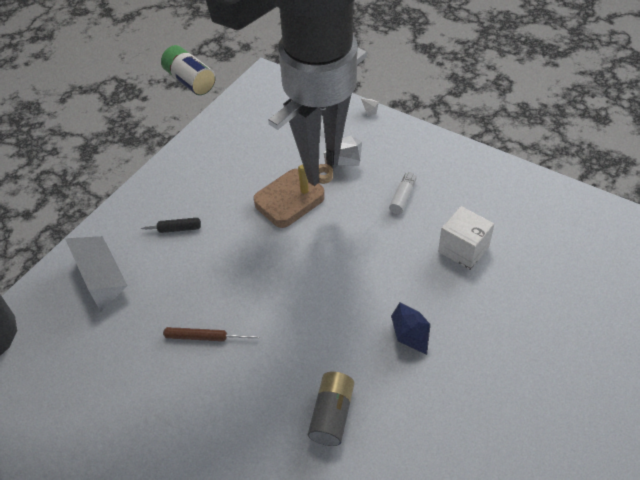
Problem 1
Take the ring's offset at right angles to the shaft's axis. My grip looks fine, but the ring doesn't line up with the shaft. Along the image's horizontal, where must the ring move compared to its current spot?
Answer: To the left of it.
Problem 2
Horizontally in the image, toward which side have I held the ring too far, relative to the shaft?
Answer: The right.
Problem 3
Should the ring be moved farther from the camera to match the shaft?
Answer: Yes
